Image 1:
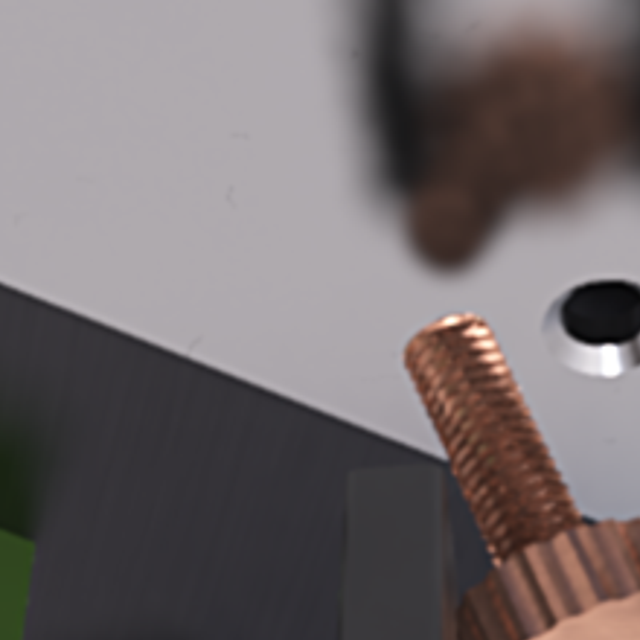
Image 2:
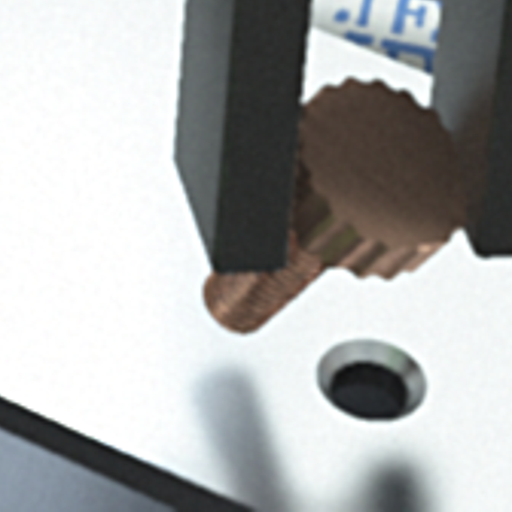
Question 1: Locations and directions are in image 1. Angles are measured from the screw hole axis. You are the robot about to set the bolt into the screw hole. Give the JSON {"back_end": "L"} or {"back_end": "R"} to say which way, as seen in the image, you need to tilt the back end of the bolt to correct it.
{"back_end": "L"}
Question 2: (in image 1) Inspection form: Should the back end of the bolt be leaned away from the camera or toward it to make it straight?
The back end should be leaned 16° toward the camera.
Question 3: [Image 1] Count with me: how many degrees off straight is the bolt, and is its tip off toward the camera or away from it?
16 degrees, toward the camera.
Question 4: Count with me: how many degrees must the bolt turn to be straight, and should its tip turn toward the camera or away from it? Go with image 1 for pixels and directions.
16 degrees, away from the camera.
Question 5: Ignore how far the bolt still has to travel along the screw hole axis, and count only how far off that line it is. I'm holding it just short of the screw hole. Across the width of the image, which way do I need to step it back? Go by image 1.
To the right.
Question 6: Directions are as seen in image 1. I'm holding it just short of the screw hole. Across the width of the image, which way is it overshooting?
To the left.
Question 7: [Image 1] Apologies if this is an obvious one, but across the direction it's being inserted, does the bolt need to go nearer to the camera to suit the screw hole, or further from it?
further
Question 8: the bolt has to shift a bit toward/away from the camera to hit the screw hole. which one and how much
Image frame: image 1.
away, 6 mm
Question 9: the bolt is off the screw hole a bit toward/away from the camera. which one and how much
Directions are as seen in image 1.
toward, 6 mm
